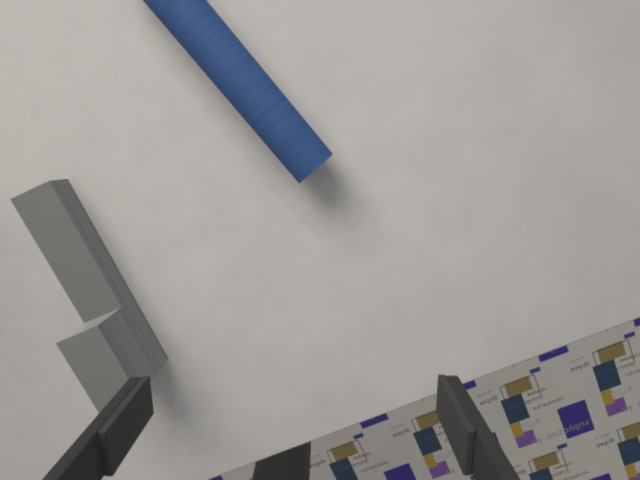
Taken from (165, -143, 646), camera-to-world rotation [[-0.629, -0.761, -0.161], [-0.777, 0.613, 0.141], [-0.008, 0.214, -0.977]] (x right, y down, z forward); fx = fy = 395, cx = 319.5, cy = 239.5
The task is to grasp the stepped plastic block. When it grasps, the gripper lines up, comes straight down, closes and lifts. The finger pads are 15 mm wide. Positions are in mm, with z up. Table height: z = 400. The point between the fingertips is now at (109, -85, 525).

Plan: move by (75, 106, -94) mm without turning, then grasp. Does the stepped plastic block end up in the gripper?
No.

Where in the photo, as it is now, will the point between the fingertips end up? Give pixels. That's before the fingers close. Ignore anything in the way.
(84, 309)

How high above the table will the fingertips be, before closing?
30 mm
